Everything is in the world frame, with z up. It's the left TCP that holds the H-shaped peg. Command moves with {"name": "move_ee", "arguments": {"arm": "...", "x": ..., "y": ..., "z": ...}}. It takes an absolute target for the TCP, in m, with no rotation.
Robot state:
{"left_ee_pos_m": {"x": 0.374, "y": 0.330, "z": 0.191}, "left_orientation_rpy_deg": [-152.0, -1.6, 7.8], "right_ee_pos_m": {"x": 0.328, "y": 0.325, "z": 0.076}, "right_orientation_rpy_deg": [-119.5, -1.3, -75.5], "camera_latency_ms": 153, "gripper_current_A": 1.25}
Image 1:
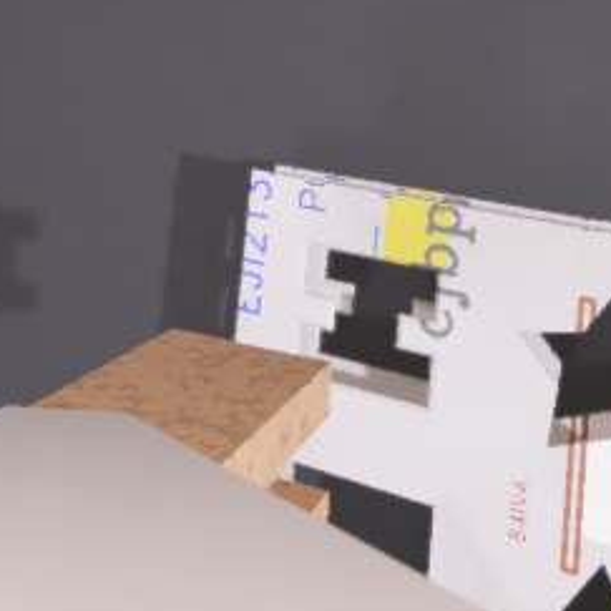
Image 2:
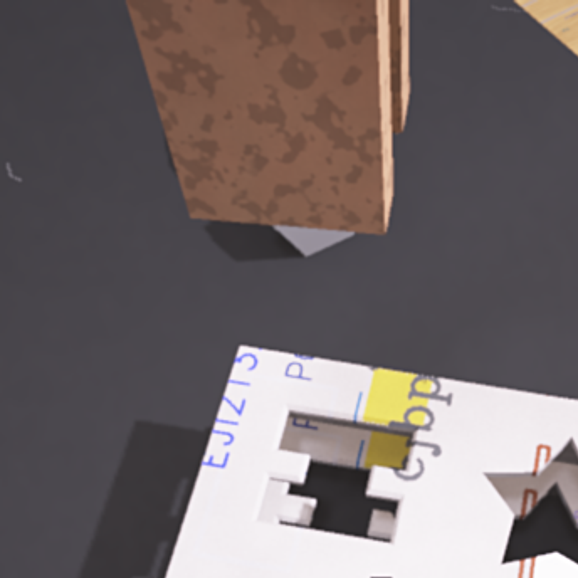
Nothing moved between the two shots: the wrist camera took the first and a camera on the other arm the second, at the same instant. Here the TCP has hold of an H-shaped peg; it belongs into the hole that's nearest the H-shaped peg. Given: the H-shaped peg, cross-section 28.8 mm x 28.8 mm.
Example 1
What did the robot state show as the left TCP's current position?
{"x": 0.374, "y": 0.330, "z": 0.191}
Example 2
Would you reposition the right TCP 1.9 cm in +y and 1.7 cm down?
{"name": "move_ee", "arguments": {"arm": "right", "x": 0.328, "y": 0.344, "z": 0.059}}
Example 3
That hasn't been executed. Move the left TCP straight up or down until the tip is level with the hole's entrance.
{"name": "move_ee", "arguments": {"arm": "left", "x": 0.374, "y": 0.330, "z": 0.101}}
